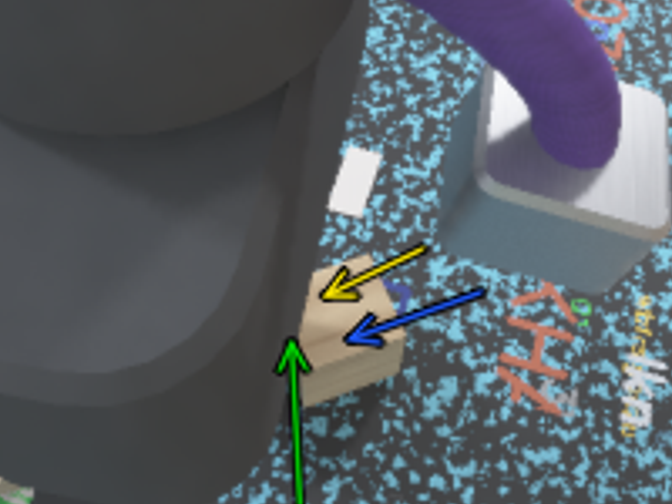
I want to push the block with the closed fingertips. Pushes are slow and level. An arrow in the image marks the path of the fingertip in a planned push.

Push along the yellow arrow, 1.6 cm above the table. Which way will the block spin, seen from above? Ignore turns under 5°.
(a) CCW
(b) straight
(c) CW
a
